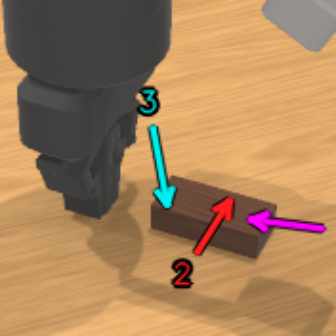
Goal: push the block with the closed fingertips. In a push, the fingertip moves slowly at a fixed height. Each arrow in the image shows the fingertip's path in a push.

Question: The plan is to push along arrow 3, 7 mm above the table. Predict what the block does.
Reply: It slides, and turns counterclockwise by about 35° (seen from above).

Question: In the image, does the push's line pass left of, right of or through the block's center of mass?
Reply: Left of it

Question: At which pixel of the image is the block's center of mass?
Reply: [213, 216]

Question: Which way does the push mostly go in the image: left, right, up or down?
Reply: down
